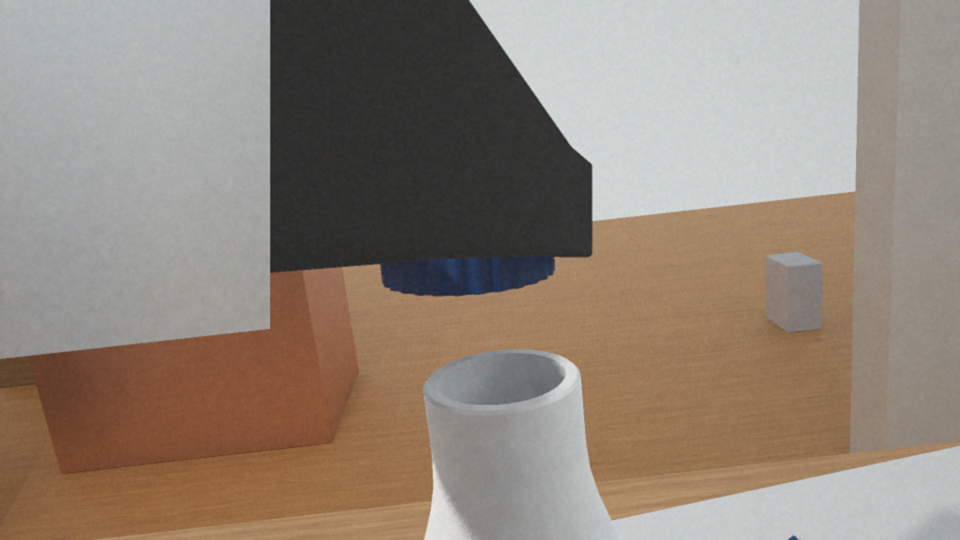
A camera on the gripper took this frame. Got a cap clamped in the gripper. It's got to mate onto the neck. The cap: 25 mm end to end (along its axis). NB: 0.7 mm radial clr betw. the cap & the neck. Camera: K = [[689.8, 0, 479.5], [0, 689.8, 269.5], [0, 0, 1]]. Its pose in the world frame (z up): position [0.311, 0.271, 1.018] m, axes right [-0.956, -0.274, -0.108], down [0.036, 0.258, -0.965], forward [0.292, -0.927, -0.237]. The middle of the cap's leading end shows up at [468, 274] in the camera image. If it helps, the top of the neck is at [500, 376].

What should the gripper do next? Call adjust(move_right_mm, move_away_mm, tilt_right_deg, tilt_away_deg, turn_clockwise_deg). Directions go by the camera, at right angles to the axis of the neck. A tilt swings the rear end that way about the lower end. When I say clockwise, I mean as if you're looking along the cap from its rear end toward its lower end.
adjust(3.5, -21.1, -2, -1, 0)

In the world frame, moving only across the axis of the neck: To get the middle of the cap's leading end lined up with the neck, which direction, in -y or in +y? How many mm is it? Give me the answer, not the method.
+y, 19.1 mm

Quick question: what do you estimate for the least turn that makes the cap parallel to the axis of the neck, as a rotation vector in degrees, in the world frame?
[-2, 2, 0]

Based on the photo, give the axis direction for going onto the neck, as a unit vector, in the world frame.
[0.00, 0.00, -1.00]

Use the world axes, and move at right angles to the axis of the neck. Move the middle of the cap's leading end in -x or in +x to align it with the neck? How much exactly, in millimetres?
-x, 9.7 mm

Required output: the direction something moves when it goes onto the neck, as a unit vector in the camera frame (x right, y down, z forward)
[0.11, 0.97, 0.24]

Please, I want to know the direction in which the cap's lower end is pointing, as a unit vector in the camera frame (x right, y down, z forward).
[0.07, 0.97, 0.21]

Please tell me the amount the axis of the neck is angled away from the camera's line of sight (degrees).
67°

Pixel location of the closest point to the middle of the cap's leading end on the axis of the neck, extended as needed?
[493, 305]

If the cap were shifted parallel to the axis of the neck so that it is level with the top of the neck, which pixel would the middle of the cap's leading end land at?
[475, 335]

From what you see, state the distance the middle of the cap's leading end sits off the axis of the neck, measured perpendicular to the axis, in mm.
21.4 mm
